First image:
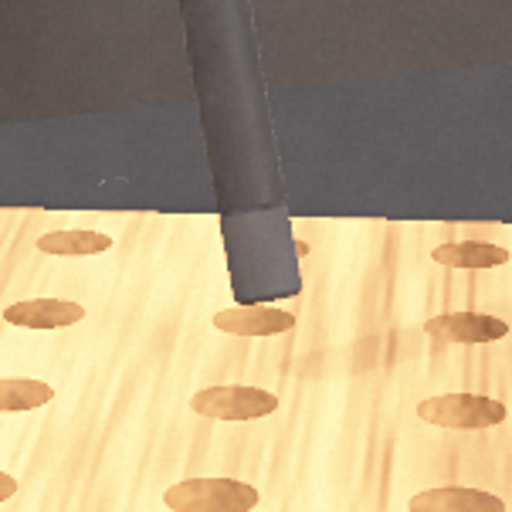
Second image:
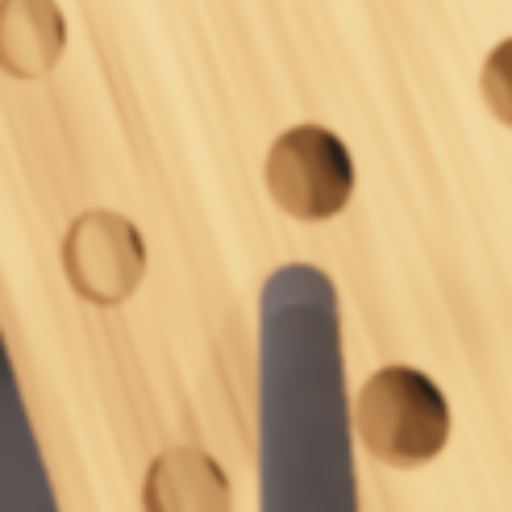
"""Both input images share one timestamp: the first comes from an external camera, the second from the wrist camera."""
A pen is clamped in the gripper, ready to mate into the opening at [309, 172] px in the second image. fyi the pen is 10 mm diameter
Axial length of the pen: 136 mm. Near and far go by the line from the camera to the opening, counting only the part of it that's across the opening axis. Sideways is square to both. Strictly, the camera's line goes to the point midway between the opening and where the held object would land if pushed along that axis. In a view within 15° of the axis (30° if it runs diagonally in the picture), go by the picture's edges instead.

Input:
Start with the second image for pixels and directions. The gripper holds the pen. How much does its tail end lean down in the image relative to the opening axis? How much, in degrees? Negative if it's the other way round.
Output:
+19
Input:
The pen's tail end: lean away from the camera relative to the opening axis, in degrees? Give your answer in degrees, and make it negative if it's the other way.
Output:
-11
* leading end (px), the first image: (269, 300)
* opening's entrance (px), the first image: (233, 402)
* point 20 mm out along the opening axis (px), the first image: (234, 266)
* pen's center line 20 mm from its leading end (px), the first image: (243, 160)
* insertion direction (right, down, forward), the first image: [0.01, 0.90, 0.43]
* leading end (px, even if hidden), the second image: (298, 298)
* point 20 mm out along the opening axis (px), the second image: (261, 194)
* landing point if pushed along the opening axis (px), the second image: (321, 283)
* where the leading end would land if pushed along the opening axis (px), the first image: (268, 367)
